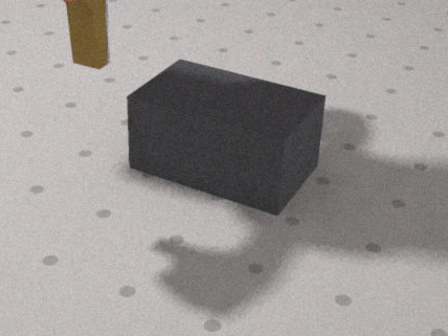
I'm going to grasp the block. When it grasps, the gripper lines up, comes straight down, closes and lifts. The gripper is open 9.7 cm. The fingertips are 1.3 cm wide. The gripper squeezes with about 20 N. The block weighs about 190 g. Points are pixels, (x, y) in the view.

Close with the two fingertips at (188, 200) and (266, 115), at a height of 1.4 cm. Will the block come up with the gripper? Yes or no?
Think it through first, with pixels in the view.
Way in: clear.
The fingers overlap it by 3.0 cm from their tips.
Width at the pads: 5.4 cm
Once gripped, the pads press on it head-on.
Weight: about 190 g
Center of mass: (225, 132), 0.6 cm horizontally from the middle of where it's gripped
The pads can hold that.
Answer: Yes
